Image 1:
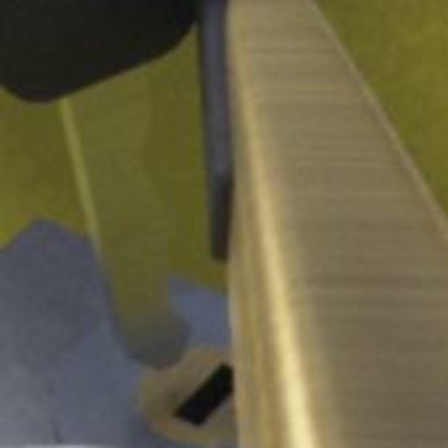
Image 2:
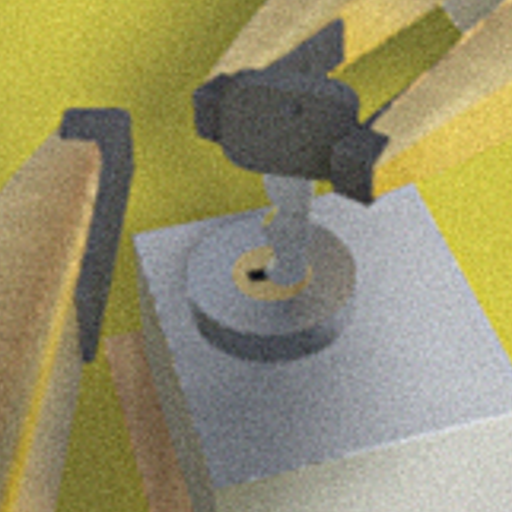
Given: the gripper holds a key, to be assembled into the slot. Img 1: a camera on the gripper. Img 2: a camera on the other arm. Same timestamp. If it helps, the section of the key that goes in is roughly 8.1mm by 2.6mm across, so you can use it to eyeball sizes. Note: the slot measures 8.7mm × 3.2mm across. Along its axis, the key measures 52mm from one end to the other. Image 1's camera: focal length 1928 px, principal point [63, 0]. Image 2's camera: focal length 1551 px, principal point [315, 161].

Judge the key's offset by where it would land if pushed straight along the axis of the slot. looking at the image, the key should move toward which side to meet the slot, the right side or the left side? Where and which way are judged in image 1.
the right side
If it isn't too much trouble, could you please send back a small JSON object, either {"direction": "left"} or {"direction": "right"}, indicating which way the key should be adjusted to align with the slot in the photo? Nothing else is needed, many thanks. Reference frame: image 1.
{"direction": "right"}
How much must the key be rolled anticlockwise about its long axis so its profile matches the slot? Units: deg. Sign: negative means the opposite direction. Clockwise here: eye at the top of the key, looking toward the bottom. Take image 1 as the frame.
25.2
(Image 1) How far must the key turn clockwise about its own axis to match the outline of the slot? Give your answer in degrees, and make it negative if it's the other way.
-25.2
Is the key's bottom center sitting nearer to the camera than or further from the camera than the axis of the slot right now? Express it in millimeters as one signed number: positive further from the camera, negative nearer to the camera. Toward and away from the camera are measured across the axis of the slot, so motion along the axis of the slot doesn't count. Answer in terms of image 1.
2
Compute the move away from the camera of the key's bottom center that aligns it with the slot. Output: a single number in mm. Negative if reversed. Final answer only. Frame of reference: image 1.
-2
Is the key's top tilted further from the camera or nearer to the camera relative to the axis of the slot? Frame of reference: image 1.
Further
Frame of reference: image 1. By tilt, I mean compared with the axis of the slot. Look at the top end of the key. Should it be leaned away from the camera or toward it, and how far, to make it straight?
Toward the camera, 6.5 degrees
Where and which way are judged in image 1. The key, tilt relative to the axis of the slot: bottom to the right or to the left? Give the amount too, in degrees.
Right, 8.1°
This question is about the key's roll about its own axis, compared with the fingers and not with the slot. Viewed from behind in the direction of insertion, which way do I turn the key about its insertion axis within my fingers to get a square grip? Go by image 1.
Clockwise
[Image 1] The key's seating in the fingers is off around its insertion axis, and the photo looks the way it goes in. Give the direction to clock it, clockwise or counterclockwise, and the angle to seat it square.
clockwise, 27.5°
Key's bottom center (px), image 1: [164, 360]
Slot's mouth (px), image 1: [211, 395]
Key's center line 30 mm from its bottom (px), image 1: [103, 83]
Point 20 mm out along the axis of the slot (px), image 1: [205, 226]
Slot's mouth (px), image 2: [271, 272]
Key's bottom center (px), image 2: [283, 279]
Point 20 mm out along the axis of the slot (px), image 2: [268, 189]
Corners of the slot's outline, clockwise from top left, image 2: [245, 271], [292, 261], [297, 273], [250, 284]
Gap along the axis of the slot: 3 mm
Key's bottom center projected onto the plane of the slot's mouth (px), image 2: [283, 289]
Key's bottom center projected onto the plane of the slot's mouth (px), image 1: [165, 380]
